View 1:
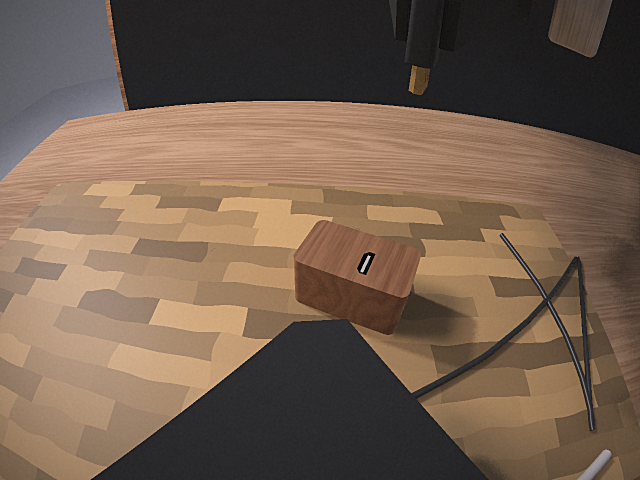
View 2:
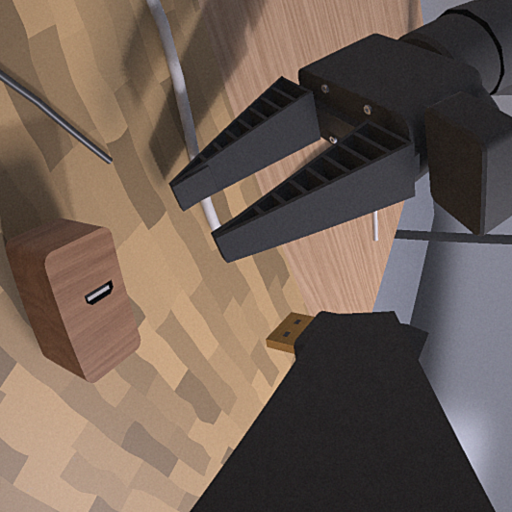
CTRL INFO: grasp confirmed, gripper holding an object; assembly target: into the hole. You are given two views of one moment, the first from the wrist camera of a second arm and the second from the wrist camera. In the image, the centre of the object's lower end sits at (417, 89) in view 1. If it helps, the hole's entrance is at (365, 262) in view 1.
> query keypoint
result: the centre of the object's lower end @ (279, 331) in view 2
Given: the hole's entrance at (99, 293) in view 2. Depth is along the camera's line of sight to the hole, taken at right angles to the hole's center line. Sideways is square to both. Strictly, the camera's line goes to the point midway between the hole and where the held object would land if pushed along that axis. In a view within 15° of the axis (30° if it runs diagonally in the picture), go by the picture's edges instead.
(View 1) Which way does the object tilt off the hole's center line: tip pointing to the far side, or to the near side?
Near side

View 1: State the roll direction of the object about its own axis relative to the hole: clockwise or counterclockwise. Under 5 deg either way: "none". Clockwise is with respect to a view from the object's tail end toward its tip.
none

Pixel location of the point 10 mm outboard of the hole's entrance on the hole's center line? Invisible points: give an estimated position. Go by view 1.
(368, 247)

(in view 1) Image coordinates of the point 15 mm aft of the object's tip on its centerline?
(424, 45)

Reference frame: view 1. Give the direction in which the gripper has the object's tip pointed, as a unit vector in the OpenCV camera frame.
[-0.04, 0.75, 0.66]

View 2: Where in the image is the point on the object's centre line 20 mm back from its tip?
(348, 346)

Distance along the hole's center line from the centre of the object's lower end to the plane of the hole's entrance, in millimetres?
81.2 mm

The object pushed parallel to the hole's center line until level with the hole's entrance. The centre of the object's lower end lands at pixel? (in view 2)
(88, 280)

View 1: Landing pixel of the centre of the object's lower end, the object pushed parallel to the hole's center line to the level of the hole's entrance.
(382, 262)
